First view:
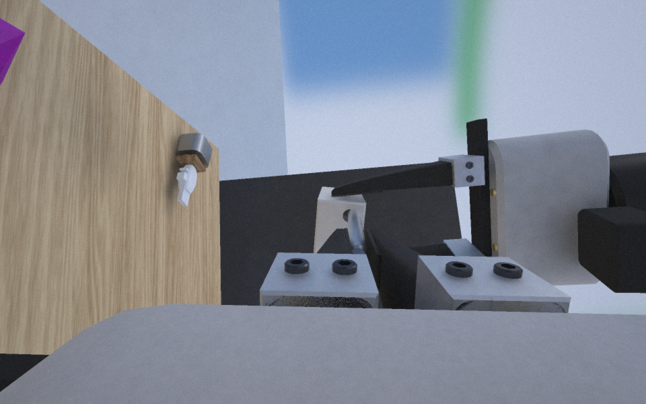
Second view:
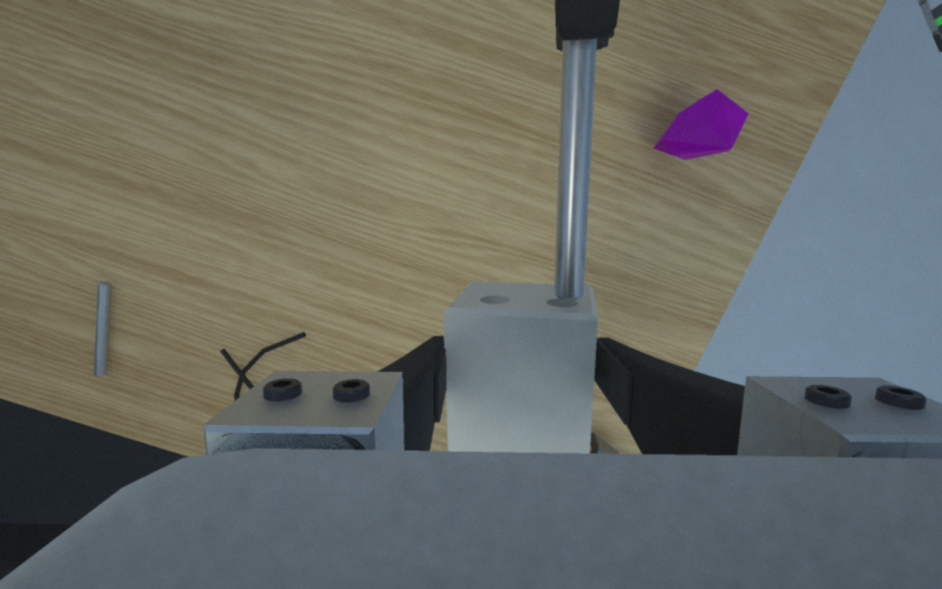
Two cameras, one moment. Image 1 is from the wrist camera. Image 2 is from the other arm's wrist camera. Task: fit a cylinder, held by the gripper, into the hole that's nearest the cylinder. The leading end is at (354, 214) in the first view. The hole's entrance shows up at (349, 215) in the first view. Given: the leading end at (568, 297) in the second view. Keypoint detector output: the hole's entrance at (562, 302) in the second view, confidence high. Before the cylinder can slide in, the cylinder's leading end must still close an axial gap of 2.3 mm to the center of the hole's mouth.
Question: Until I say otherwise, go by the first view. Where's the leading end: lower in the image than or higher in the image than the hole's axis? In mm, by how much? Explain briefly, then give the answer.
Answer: Leading end at (354, 214), hole at (349, 215)
Gap along the axis ≈ 2.3 mm
Pushed straight in, it lands at (353, 213)
Its miss has a component of 2.1 px toward the top of the picture
Scale that way ≈ 1.52 px/mm
Offset = 2.1 / 1.52 = 1.4 mm
So: Higher, 1.4 mm
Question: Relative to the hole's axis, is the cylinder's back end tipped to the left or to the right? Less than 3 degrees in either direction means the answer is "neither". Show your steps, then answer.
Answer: Leading end at (354, 214)
50 mm back along its center line: (356, 236)
If it were straight, that would be at (359, 236)
The difference has a component of 3.5 px to the left
At about 2.09 px/mm, that's 3.5 / 2.09 = 1.7 mm
Its back end leans asin(1.7 / 50) = 2° that way, so its leading end points to the right
So: neither
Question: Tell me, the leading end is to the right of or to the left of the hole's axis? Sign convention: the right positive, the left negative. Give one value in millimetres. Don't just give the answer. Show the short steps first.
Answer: Leading end at (354, 214), hole at (349, 215)
Gap along the axis ≈ 2.3 mm
Pushed straight in, it lands at (353, 213)
Its miss has a component of 4.6 px to the right
Scale that way ≈ 1.56 px/mm
Offset = 4.6 / 1.56 = 2.9 mm
So: 2.9
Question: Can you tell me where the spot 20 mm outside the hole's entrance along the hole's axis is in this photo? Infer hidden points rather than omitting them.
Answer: (350, 223)
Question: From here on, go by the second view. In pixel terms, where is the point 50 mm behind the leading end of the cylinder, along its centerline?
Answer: (577, 94)
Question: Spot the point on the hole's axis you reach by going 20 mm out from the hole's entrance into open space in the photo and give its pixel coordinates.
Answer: (565, 229)
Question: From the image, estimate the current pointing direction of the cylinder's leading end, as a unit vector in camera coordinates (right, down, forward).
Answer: [0.01, 0.97, 0.24]
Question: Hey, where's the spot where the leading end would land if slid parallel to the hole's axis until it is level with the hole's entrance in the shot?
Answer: (568, 305)
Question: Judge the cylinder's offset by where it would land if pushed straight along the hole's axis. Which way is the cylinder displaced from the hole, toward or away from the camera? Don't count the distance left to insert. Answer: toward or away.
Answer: toward
